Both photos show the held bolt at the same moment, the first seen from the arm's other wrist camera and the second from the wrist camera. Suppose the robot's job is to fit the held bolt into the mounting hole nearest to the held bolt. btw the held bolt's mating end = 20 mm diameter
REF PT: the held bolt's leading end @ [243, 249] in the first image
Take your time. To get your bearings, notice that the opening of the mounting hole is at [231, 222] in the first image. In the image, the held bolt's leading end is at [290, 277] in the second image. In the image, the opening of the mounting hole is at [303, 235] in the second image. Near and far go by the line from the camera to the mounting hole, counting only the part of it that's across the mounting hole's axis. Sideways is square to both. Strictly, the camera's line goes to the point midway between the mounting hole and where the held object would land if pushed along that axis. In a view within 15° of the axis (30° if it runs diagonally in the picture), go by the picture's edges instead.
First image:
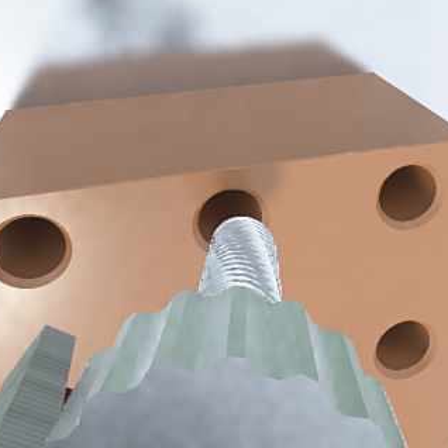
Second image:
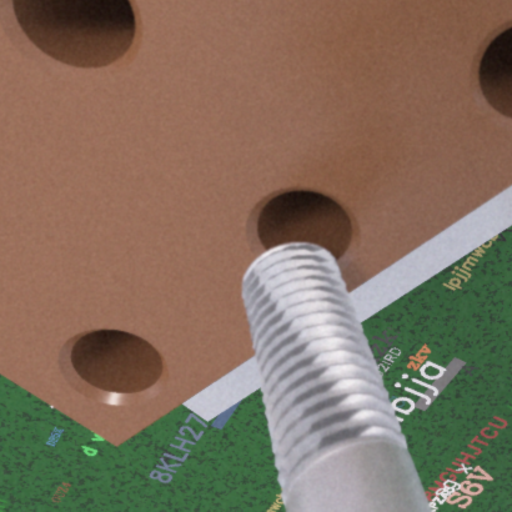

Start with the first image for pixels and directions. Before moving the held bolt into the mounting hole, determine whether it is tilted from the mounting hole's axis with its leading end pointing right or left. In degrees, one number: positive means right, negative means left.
8
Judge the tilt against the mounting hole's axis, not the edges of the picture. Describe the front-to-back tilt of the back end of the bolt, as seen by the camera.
Leaning toward the camera
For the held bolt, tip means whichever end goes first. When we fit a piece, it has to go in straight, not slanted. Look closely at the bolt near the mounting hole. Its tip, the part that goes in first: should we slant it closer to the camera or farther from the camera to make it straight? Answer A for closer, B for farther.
A
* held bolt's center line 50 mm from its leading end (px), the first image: [237, 338]
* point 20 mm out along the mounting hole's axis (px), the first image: [243, 262]
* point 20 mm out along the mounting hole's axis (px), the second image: [288, 290]
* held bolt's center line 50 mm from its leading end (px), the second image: [352, 489]
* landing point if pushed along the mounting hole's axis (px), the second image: [302, 238]
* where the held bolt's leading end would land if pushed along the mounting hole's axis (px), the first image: [233, 221]
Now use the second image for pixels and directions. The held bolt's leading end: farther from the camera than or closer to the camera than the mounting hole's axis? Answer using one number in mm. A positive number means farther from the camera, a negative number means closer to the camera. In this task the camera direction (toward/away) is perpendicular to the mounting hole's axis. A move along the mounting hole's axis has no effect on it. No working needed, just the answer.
1
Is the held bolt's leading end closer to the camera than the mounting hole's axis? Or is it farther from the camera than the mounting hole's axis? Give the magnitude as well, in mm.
farther, 1 mm
